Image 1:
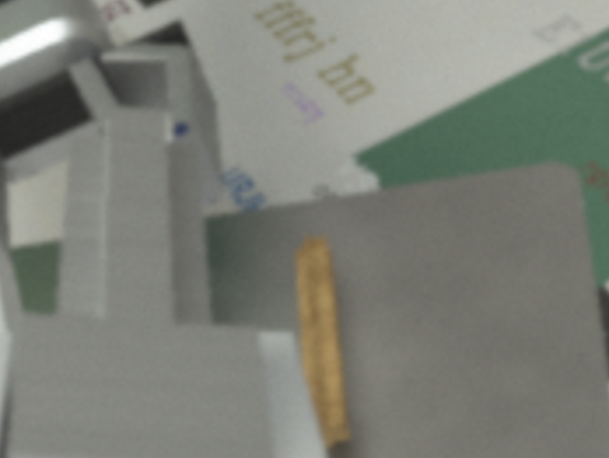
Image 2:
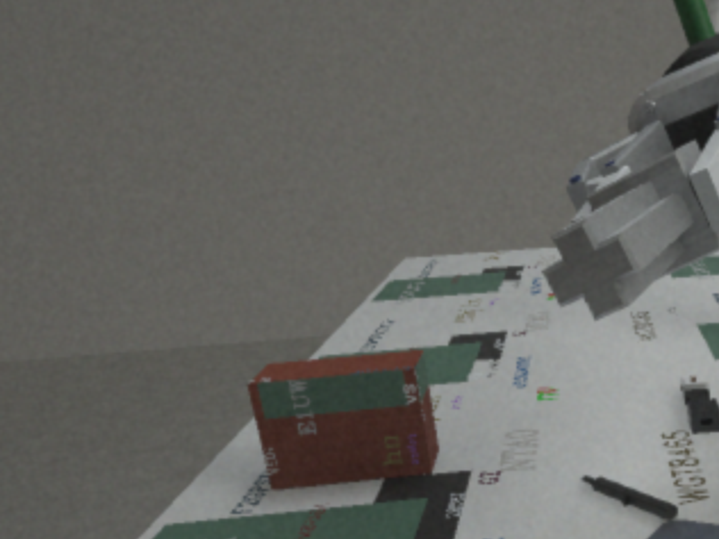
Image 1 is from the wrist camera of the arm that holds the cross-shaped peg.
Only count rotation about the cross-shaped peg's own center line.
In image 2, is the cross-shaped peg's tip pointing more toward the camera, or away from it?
Toward

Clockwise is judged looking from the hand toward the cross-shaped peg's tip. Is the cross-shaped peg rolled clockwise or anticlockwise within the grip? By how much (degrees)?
5° clockwise
